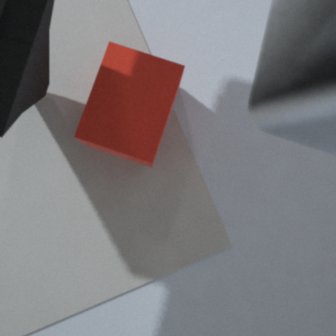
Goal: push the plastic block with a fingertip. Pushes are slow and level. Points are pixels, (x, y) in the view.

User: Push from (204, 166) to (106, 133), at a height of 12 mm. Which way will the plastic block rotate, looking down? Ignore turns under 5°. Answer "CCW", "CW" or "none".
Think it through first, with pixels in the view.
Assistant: In the view, it goes mostly left.
The center of mass is at (132, 108).
The push's line passes below the center of mass.
Pushing left, below the center of mass, turns it clockwise.
Answer: CW
